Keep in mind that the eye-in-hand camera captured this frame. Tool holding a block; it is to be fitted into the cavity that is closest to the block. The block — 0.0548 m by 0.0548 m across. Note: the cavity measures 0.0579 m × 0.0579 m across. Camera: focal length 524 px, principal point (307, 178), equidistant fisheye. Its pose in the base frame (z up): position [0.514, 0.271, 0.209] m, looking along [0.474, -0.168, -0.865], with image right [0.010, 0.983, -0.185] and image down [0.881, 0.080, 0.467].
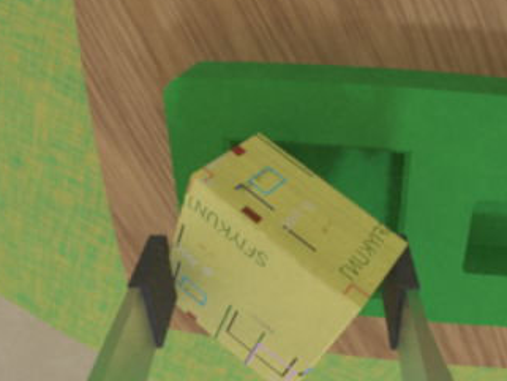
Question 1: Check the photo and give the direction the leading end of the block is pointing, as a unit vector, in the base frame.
[-0.01, 0.34, -0.94]

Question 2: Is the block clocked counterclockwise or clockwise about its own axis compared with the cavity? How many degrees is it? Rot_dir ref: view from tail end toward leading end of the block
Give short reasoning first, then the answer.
Across its leading end, its midline runs from (237, 194) to (365, 294)
Matched to the cavity, that would run from (234, 221) to (375, 268)
So it's rolled about 25° clockwise
=> clockwise, 25°

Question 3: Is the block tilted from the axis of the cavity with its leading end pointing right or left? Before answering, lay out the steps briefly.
Leading end at (299, 243)
30 mm back along its center line: (245, 296)
If it were straight, that would be at (278, 304)
The difference has a component of 34.5 px left
At about 3.54 px/mm, that's 34.5 / 3.54 = 9.7 mm
Its tail end leans asin(9.7 / 30) = 19° that way, so its leading end points right
=> right

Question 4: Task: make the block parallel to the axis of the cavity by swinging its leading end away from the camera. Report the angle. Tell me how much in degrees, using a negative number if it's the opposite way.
6

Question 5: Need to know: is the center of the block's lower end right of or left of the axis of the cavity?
left

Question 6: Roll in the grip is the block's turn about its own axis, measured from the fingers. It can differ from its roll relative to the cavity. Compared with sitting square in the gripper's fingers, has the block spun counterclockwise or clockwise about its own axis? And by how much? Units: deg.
clockwise, 25°

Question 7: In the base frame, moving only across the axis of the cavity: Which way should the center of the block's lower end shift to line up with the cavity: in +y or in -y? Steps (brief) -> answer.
Move right ≈ 2.6 mm, along [0.27, 0.96, 0.00]
Move away from the camera ≈ 0.6 mm, along [0.96, -0.27, 0.00]
y: 2.6 × 0.96 + 0.6 × -0.27 = 2.3 mm
=> +y
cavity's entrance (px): (314, 224)
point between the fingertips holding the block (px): (277, 267)
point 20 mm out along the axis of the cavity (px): (303, 258)
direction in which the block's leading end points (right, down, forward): [0.51, -0.42, 0.75]
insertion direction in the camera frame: [0.19, -0.47, 0.86]
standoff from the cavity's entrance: 13.7 mm
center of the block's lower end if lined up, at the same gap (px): (307, 247)
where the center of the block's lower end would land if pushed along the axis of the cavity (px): (307, 220)
